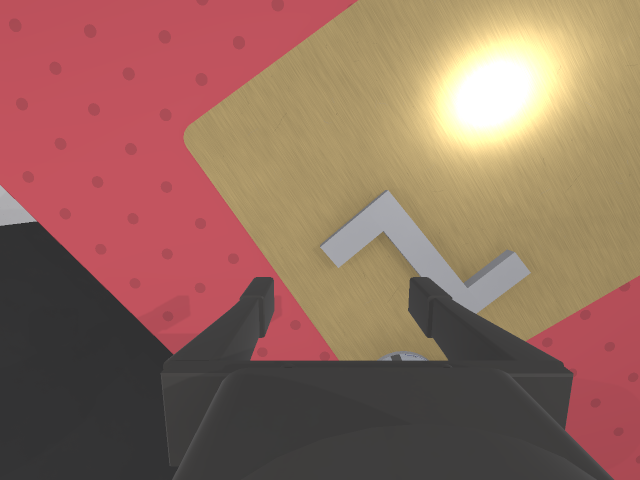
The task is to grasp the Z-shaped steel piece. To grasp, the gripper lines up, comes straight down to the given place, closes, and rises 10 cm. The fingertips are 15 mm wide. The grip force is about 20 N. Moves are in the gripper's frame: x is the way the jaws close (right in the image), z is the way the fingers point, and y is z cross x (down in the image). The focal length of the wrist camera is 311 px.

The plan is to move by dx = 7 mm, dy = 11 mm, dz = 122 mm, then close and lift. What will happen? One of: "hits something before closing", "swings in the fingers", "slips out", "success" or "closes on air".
slips out

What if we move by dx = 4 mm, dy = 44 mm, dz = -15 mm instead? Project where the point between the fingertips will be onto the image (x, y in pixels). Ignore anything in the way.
(350, 397)

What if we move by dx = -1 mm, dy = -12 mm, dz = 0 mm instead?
(340, 271)
